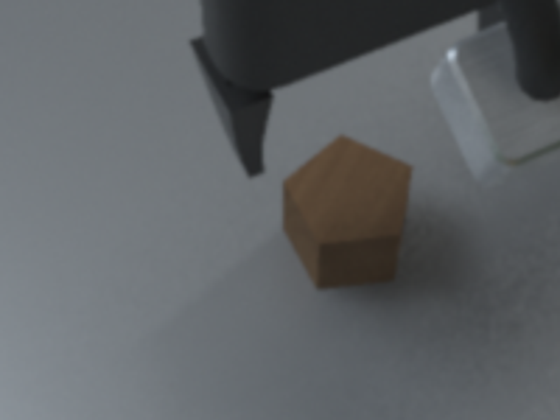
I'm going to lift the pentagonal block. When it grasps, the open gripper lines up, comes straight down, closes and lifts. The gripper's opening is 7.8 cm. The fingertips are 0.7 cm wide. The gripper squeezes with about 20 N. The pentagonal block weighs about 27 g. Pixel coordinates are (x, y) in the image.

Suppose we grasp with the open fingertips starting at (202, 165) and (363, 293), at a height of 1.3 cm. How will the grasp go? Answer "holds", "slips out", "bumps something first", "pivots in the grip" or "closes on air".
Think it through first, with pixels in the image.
Way in: clear.
The fingers overlap it by 1.9 cm from their tips.
They meet a corner or a slope.
That's too steep for friction to hold.
Answer: slips out
